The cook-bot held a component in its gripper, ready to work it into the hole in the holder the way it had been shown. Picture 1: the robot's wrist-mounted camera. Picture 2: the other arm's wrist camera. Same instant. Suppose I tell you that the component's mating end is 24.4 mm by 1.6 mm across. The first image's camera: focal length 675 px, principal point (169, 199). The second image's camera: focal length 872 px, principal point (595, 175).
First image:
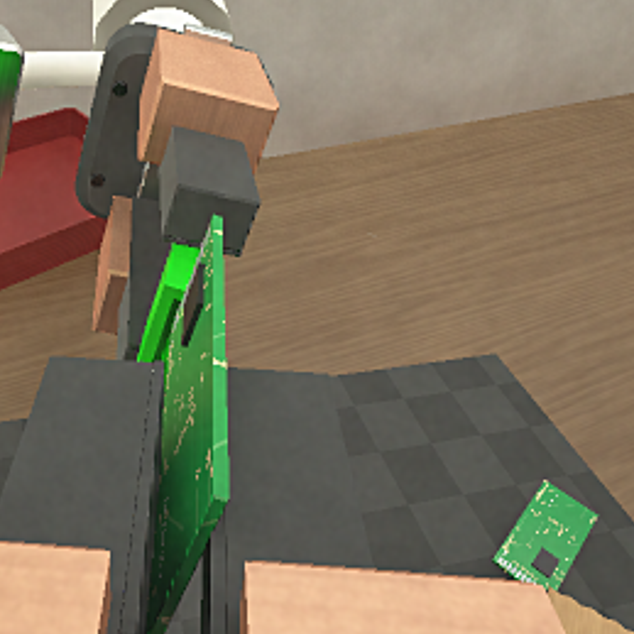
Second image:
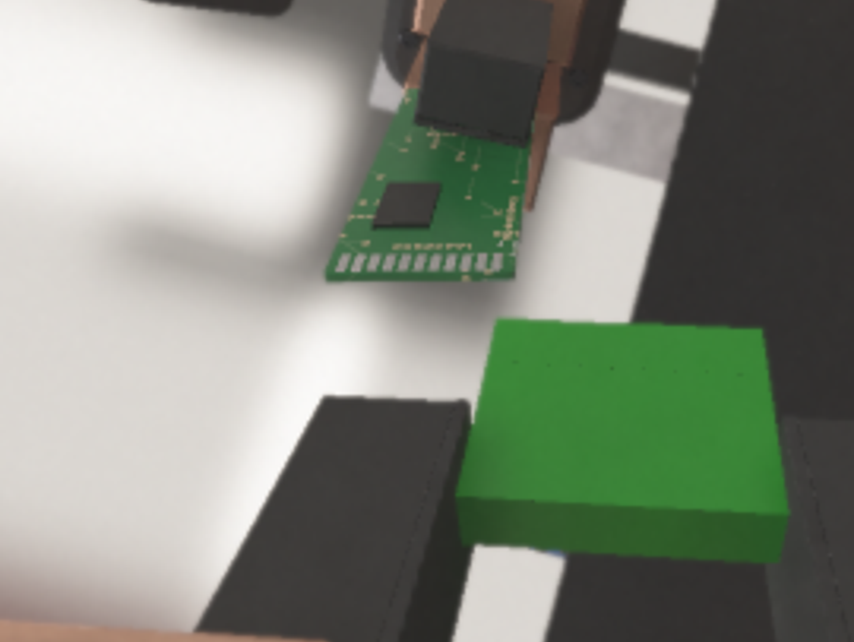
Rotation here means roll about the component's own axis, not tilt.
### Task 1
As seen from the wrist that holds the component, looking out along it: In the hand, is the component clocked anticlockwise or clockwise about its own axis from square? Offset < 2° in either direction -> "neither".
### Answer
Clockwise
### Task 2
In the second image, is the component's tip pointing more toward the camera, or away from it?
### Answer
Toward
